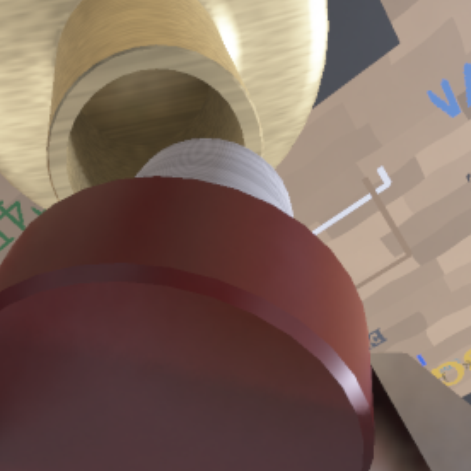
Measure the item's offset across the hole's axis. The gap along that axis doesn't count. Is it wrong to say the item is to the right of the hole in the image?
No
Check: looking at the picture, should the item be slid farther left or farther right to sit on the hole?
Farther left
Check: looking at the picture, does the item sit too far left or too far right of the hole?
Too far right
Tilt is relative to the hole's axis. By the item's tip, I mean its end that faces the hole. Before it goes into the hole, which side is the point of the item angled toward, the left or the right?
It's angled toward the right.
